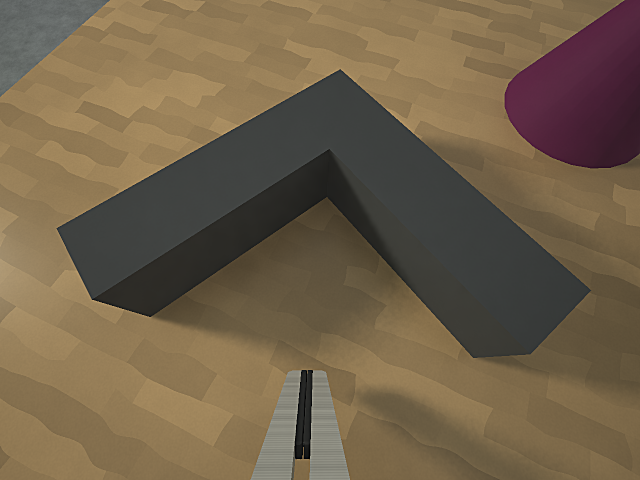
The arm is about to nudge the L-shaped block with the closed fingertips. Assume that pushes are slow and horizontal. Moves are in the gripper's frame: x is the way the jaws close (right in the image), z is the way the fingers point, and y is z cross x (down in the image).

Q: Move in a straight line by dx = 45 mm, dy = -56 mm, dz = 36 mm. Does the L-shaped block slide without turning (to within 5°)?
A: No.

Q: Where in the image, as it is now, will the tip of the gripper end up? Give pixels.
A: (413, 204)
